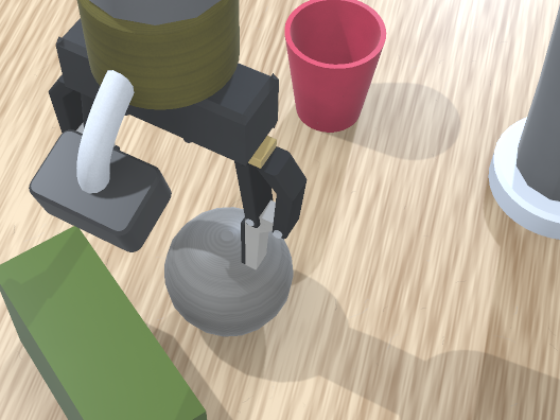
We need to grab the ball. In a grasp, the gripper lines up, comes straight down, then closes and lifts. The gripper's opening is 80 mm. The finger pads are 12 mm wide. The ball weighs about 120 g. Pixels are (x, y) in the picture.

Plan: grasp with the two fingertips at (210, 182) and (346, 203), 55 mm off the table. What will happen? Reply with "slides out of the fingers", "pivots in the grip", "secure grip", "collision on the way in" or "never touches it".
never touches it
